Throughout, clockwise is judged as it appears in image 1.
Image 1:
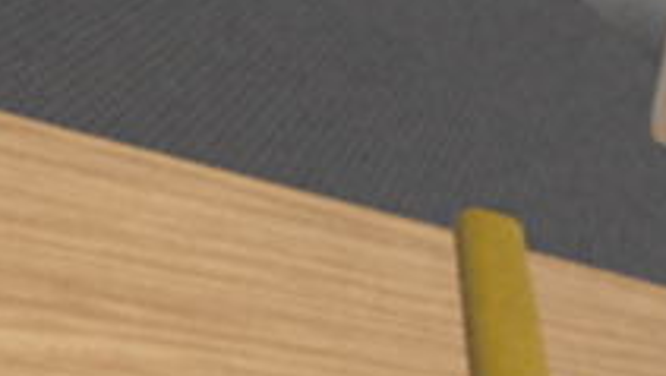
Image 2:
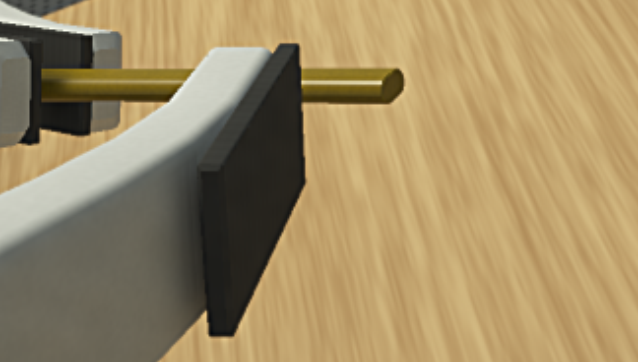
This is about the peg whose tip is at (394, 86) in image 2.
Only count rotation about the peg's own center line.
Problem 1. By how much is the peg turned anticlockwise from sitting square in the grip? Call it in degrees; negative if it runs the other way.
-18
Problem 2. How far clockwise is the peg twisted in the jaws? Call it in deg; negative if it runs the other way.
18
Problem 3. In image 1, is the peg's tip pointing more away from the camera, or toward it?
Away
